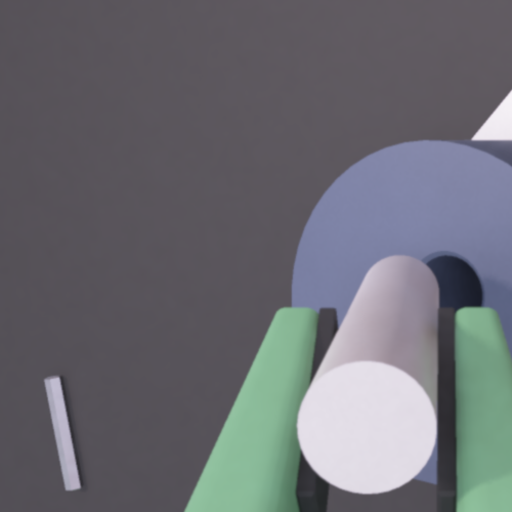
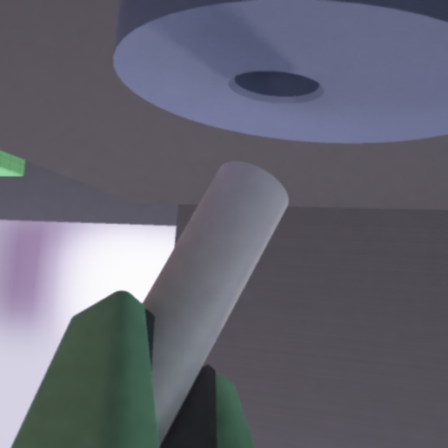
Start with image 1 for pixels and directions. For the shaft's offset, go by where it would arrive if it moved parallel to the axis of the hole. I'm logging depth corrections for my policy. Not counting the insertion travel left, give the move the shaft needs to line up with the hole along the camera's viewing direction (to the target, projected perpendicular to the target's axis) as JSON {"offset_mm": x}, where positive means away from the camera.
{"offset_mm": 1.3}
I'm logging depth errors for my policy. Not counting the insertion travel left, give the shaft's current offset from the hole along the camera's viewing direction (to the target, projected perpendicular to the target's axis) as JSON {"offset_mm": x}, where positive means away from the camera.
{"offset_mm": -1.3}
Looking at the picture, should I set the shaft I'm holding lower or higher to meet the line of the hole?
lower
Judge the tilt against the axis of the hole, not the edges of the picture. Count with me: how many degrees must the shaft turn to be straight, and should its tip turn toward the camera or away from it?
28 degrees, toward the camera.
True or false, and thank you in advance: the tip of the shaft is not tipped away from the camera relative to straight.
False
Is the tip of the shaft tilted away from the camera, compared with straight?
Yes
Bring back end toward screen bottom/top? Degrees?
Toward screen top, 10°
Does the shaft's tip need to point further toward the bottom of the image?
Yes
